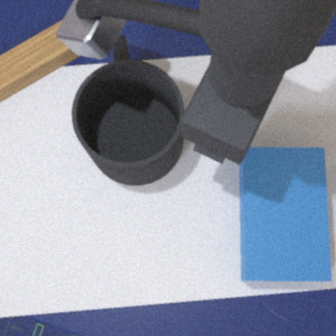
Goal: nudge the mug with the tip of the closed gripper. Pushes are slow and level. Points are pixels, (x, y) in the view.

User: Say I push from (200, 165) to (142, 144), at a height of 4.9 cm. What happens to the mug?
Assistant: It slides, and turns clockwise by about 10° (seen from above).
